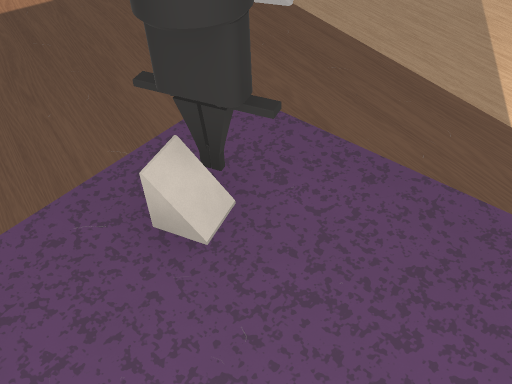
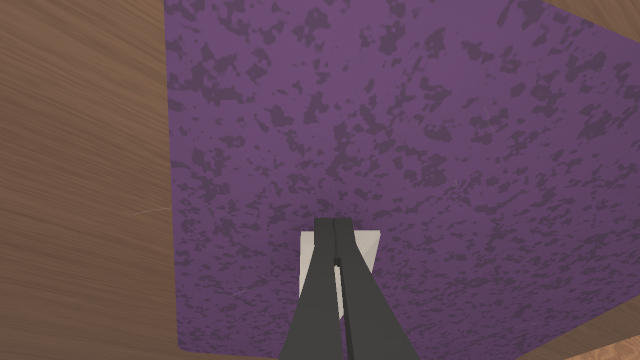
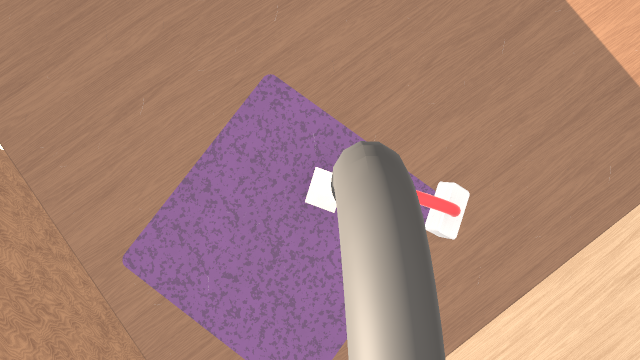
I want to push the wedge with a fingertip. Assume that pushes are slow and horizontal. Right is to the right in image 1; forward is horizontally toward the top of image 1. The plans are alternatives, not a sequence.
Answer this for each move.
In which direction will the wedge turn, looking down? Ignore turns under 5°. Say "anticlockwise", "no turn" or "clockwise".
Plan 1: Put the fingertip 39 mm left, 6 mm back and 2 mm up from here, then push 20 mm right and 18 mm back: clockwise
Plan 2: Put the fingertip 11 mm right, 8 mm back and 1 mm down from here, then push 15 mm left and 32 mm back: clockwise
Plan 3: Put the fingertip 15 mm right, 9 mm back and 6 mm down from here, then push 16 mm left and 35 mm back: clockwise
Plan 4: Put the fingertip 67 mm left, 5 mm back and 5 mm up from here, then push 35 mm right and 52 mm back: anticlockwise
